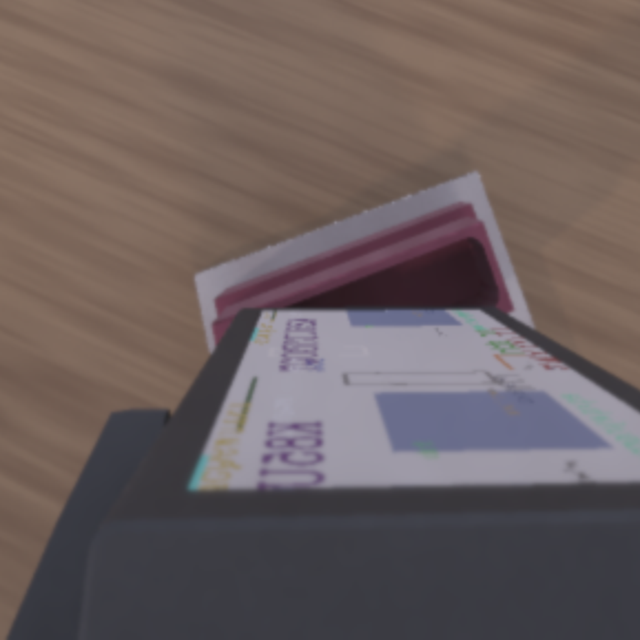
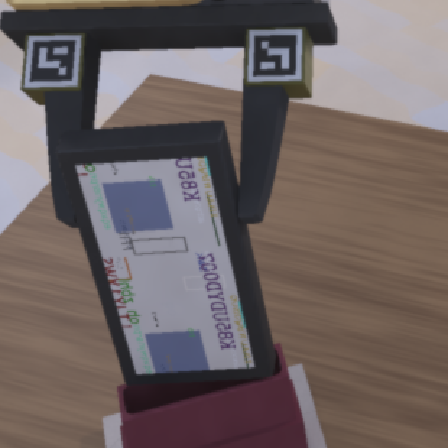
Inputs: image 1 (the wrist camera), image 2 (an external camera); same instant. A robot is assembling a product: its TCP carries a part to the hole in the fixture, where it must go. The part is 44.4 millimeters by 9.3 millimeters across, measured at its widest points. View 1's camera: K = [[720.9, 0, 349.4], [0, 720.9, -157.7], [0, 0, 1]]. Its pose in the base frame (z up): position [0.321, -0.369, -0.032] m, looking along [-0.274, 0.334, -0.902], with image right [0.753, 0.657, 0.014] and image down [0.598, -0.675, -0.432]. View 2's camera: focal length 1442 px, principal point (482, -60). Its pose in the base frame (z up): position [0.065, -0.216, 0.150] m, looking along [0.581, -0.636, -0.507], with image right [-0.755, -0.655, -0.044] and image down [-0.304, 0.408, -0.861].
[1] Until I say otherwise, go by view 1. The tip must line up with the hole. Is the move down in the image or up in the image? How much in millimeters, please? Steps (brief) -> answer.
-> Tip at (369, 339), hole at (364, 317)
Gap along the axis ≈ 1.0 mm
Pushed straight in, it lands at (369, 338)
Its miss has a component of 21.2 px down in the image
Scale that way ≈ 7.12 px/mm
Offset = 21.2 / 7.12 = 3.0 mm
=> 3.0 mm up
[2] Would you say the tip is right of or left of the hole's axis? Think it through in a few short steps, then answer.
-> Tip at (369, 339), hole at (364, 317)
Gap along the axis ≈ 1.0 mm
Pushed straight in, it lands at (369, 338)
Its miss has a component of 5.2 px right
Scale that way ≈ 5.97 px/mm
Offset = 5.2 / 5.97 = 0.9 mm
=> right
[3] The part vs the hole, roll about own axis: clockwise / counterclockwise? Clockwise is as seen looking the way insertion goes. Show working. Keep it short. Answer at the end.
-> Across its tip, its midline runs from (237, 341) to (500, 338)
Matched to the hole, that would run from (240, 391) to (490, 291)
So it's rolled about 18° clockwise
=> clockwise
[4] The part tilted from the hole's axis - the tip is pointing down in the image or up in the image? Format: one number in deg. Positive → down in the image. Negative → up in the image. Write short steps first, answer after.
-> Tip at (369, 339)
50 mm back along its center line: (406, 423)
If it were straight, that would be at (388, 432)
The difference has a component of 8.3 px up in the image
At about 12.16 px/mm, that's 8.3 / 12.16 = 0.7 mm
Its rear end leans asin(0.7 / 50) = 1° that way, so its tip points down in the image
=> 1
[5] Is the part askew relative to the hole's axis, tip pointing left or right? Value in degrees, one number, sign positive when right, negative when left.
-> -2
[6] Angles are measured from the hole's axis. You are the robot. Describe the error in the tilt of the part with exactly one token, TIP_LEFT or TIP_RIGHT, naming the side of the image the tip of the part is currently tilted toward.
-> TIP_LEFT
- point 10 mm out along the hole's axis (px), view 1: (366, 327)
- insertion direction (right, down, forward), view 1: [-0.01, 0.43, 0.90]
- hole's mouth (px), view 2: (202, 380)
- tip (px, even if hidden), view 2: (201, 370)
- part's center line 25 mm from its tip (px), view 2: (185, 310)
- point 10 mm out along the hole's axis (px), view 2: (198, 356)
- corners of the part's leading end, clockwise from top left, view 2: (132, 363), (275, 355), (271, 377), (126, 385)
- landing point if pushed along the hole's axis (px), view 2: (201, 372)
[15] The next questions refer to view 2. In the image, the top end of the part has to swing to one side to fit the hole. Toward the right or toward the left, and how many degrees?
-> Toward the right, 2°
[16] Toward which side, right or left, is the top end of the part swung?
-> left
